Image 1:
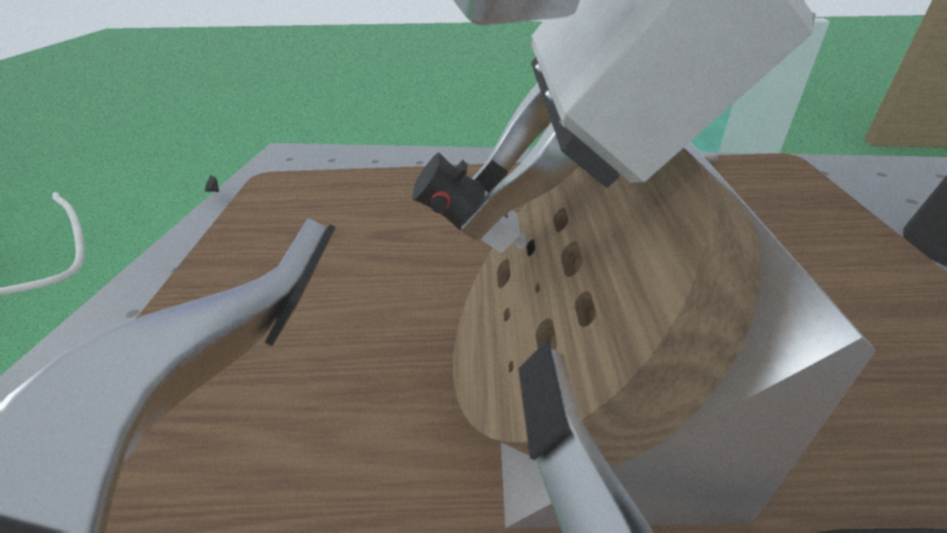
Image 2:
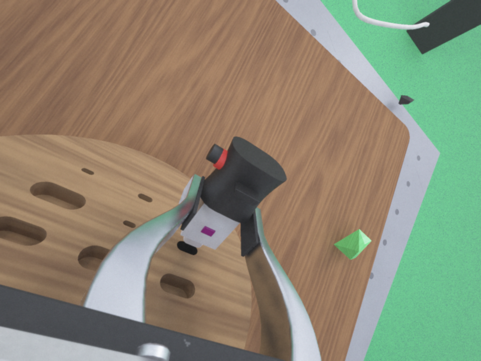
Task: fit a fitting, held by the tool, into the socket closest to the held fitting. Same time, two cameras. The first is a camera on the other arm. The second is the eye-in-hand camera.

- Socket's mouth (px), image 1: (530, 247)
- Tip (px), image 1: (522, 241)
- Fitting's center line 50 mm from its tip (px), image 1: (438, 184)
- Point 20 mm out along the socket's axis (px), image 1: (499, 226)
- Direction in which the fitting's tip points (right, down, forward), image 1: [0.78, 0.49, 0.38]
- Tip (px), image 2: (192, 241)
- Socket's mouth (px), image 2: (187, 247)
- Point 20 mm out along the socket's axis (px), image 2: (206, 224)
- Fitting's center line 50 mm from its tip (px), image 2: (249, 171)
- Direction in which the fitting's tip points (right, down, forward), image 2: [-0.57, 0.70, 0.44]
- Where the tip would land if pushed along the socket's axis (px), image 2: (187, 247)
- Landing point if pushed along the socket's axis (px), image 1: (530, 247)
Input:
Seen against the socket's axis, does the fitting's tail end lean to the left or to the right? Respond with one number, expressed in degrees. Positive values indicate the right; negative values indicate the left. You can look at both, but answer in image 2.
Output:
0
